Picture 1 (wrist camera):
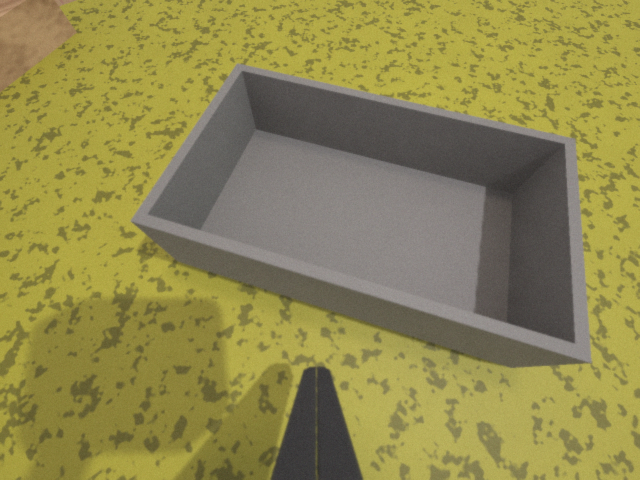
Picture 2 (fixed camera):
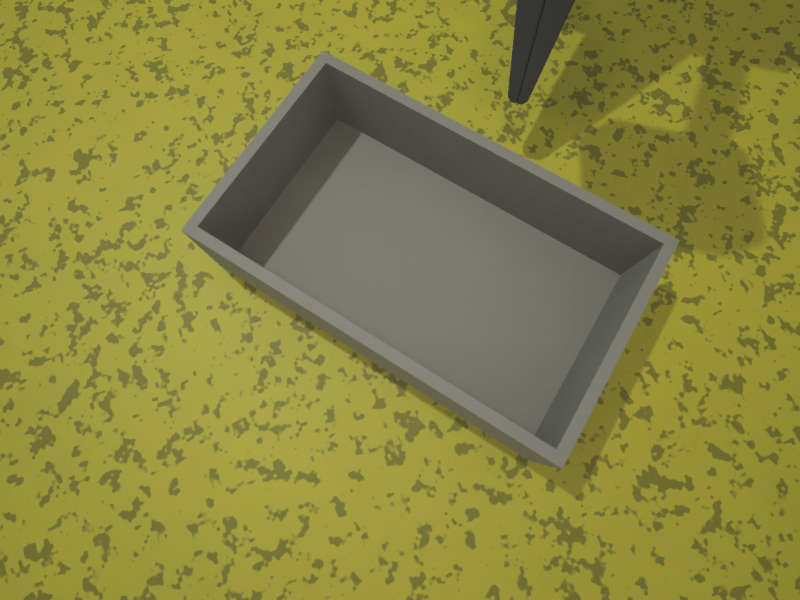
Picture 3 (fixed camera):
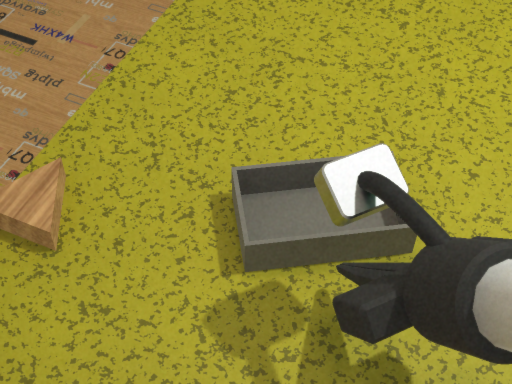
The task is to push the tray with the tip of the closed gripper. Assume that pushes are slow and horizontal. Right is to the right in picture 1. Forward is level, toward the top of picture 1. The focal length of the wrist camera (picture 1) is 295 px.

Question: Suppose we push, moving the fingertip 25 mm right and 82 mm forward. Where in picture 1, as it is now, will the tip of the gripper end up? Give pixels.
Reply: (377, 154)

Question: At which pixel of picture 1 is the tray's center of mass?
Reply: (361, 210)

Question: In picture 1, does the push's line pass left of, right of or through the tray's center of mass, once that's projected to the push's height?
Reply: Through it

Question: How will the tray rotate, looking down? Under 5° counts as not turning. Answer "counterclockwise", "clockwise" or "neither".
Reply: neither

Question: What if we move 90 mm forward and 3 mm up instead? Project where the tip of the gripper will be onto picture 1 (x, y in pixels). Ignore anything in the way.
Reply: (317, 134)

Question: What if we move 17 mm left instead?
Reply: (260, 372)
